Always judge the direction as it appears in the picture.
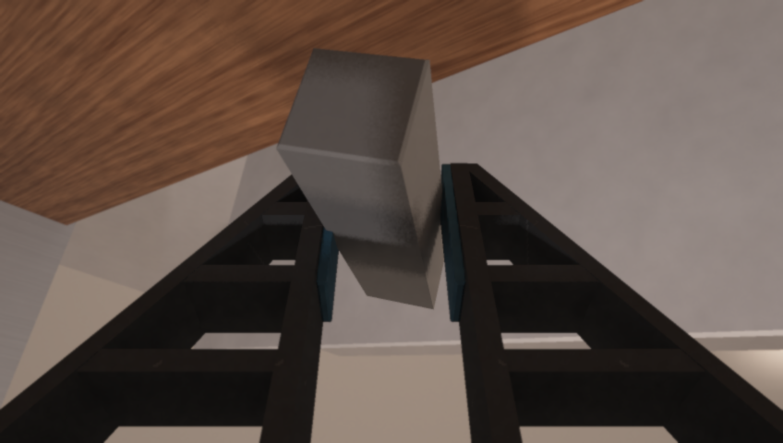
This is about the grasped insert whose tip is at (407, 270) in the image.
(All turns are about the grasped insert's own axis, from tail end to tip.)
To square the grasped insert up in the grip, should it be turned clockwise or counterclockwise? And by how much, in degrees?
Counterclockwise, 13.7°
